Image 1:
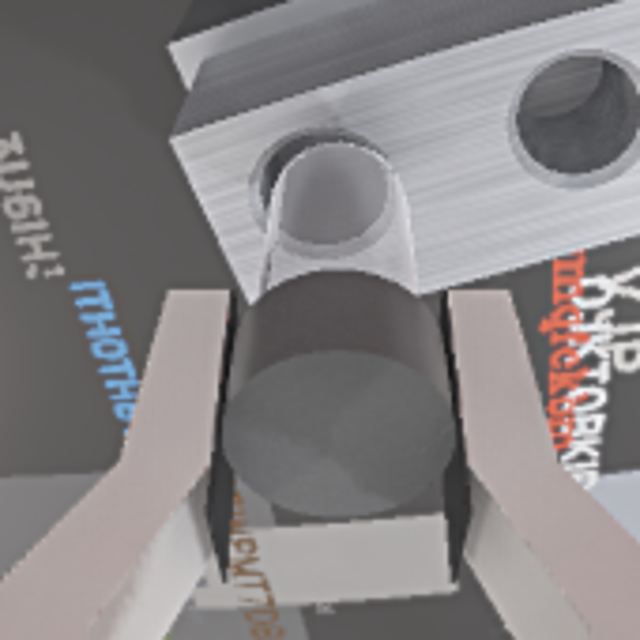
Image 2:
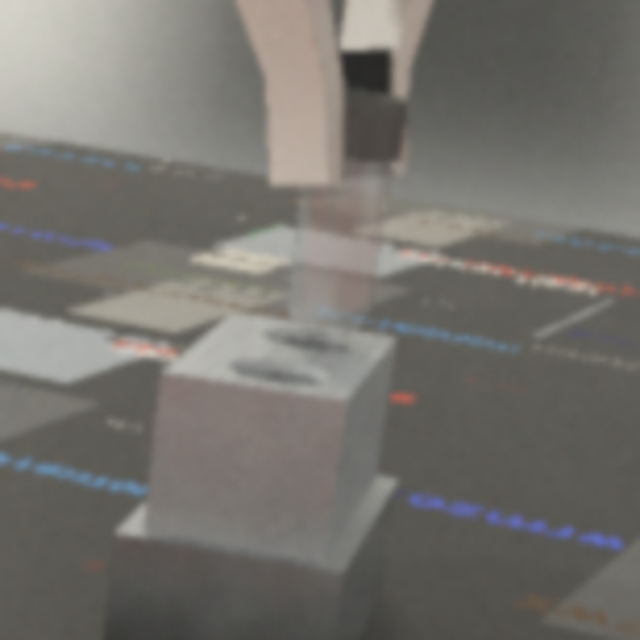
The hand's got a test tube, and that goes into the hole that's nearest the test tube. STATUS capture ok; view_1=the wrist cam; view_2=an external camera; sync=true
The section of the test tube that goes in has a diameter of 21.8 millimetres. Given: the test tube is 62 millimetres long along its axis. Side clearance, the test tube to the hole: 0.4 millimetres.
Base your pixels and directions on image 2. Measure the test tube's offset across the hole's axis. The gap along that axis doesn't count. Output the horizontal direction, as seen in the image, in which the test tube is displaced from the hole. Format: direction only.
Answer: right

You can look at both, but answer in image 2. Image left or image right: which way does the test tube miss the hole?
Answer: Image right

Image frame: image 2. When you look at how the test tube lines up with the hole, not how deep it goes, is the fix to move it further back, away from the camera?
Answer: Yes

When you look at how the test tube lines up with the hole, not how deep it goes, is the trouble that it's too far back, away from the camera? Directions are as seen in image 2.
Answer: No
